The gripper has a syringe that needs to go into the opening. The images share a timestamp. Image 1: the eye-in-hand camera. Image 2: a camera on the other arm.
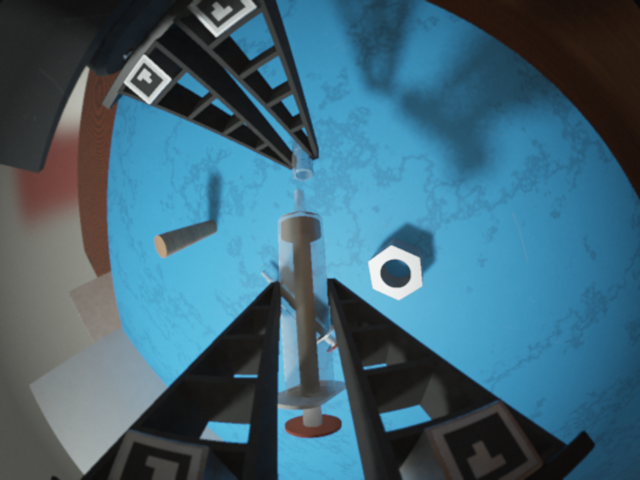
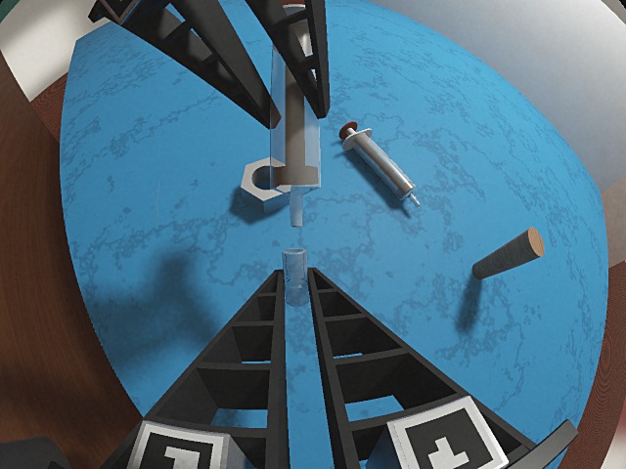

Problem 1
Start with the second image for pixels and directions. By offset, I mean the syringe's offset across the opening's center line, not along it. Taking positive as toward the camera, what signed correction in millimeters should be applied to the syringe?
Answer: -2.3 mm
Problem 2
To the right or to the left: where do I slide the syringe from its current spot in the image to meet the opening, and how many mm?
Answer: To the left, 1.5 mm
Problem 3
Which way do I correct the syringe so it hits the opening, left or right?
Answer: left
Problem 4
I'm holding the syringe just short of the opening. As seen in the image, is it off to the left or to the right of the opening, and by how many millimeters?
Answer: To the right, 1.5 mm
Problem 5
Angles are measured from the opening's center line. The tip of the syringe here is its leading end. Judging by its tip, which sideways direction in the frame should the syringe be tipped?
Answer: Right
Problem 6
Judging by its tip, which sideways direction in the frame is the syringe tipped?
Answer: Left
